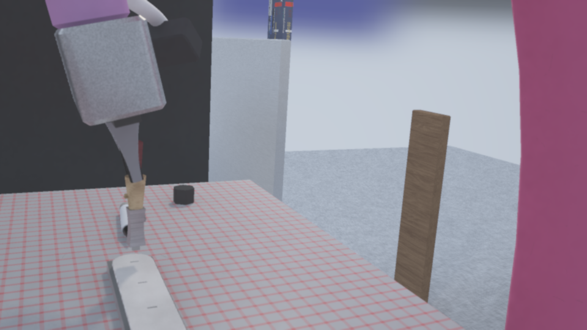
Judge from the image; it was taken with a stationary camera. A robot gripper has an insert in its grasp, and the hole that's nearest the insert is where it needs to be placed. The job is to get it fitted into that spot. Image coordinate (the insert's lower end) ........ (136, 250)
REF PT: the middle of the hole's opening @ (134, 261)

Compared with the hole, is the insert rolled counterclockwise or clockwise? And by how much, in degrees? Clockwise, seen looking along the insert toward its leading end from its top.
Unclear from this view: somewhere between 33° clockwise and 25° counterclockwise. A closer look or another angle would help.

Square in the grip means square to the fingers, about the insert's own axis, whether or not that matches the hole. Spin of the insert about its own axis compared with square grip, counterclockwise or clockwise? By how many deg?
Unclear from this view: somewhere between 14° clockwise and 44° counterclockwise. I'd look again from closer, or from another side.

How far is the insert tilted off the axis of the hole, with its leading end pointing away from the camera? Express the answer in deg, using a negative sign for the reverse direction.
-1

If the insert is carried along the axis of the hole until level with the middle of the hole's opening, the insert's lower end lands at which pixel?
(136, 262)

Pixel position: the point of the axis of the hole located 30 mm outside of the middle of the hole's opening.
(134, 225)

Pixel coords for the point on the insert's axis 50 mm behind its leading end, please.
(135, 189)

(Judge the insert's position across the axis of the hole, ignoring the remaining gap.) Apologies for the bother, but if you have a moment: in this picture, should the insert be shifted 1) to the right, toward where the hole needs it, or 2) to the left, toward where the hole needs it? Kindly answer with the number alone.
2

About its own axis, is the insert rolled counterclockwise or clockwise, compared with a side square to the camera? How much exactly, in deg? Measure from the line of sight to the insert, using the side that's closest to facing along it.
Unclear from this view: probably between 27° clockwise and 31° counterclockwise. I'd look again from closer, or from another side.

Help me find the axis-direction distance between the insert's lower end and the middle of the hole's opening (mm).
10.1 mm

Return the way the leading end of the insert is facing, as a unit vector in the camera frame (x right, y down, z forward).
[-0.05, 0.98, 0.20]

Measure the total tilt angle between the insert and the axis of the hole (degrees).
1°
